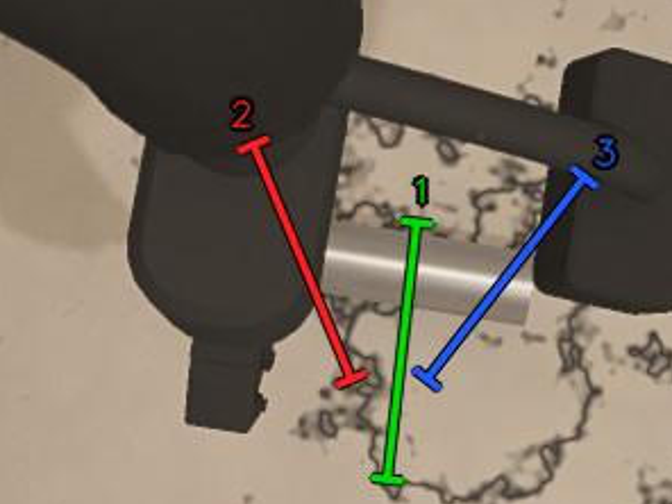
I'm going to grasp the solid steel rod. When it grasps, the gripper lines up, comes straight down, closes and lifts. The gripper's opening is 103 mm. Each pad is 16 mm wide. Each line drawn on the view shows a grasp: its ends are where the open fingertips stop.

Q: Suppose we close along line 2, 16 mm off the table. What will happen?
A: A finger catches its edge, and pushes it aside.
